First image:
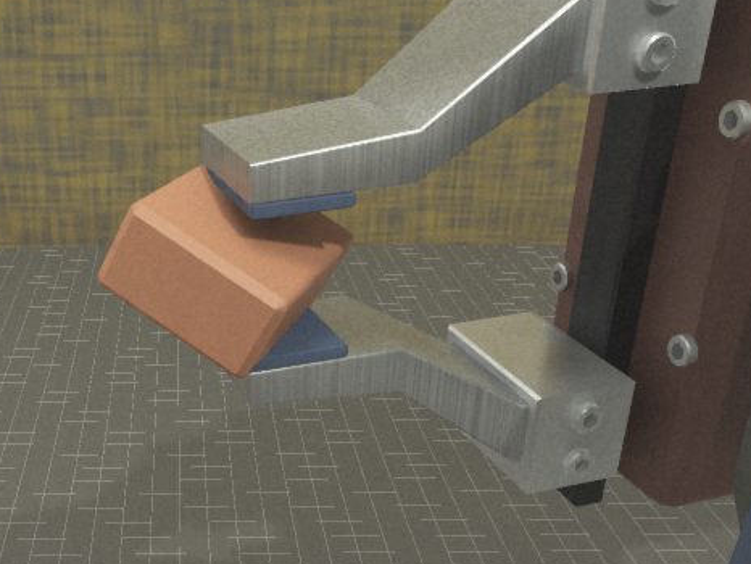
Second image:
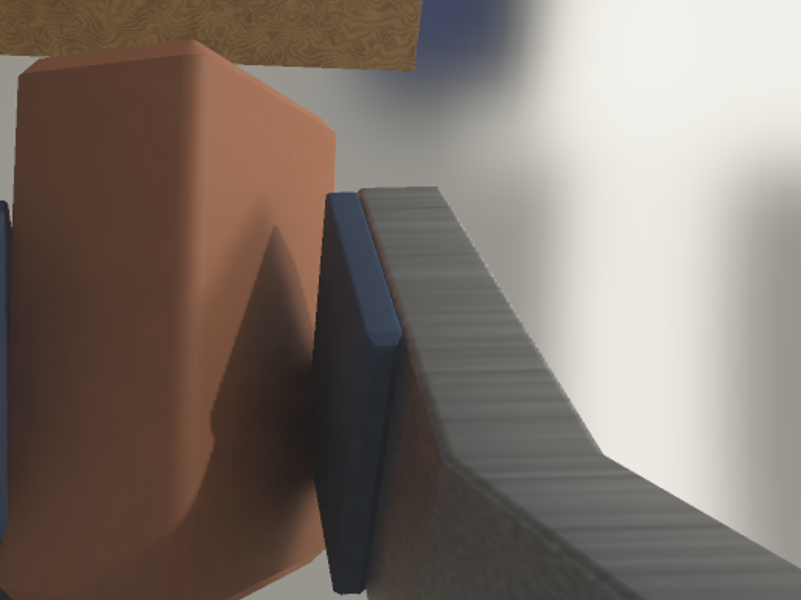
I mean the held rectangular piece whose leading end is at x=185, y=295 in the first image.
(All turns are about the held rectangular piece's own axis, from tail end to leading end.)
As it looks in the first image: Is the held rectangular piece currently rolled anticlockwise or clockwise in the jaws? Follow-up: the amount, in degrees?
Clockwise, 28°

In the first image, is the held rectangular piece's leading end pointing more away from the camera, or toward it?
Toward
